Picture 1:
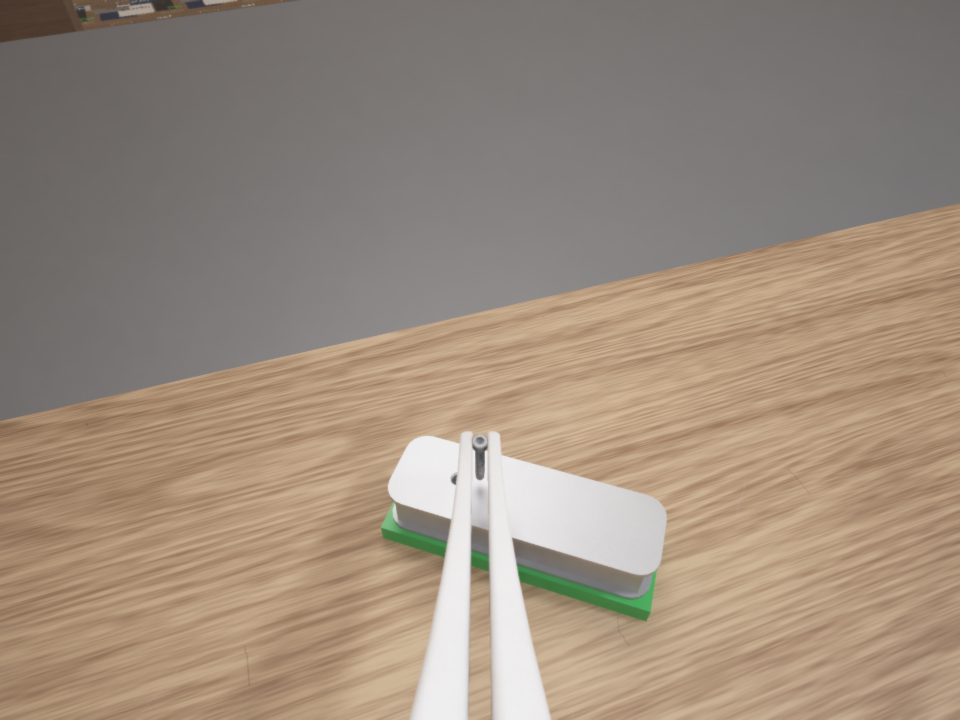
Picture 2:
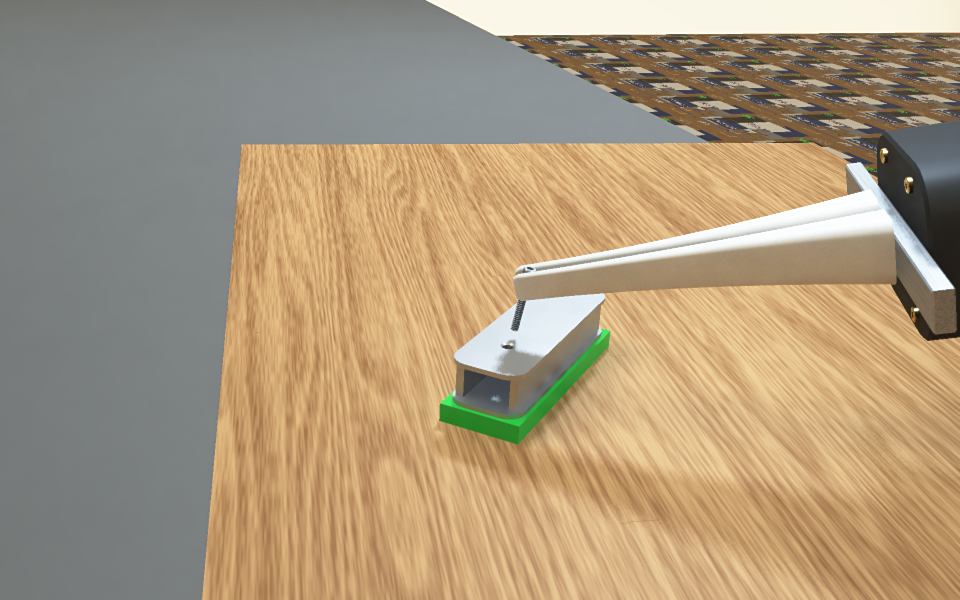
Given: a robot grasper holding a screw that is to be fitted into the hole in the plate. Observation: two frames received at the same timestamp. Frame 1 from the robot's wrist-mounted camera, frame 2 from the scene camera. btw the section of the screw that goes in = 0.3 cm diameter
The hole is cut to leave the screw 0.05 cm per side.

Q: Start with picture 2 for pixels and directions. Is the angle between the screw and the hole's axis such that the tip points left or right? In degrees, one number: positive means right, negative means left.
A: -10
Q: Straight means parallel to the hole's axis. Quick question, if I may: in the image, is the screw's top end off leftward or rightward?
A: It is off 10° rightward.
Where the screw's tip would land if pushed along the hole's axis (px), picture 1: (479, 482)
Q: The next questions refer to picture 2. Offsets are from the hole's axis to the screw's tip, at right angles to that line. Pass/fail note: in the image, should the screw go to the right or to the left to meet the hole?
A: To the left
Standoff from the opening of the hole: 3.3 mm
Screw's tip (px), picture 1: (480, 476)
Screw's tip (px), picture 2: (514, 329)
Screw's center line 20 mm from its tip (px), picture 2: (527, 278)
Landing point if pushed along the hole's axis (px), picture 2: (513, 337)
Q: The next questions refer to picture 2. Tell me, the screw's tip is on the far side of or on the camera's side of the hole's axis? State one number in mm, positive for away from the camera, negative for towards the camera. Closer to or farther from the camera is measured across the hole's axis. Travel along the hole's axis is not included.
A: 6.8
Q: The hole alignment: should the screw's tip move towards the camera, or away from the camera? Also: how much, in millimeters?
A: Towards, 6.8 mm
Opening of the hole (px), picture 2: (507, 345)
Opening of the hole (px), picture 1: (458, 478)
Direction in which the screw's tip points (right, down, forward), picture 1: [0.00, 0.57, 0.82]
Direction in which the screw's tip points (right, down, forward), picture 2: [-0.21, 0.89, 0.41]
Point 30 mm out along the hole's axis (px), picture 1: (455, 418)
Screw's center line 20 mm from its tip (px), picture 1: (480, 447)
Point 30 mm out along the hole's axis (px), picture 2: (513, 265)
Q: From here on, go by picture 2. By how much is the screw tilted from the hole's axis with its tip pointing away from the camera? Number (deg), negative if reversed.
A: 1
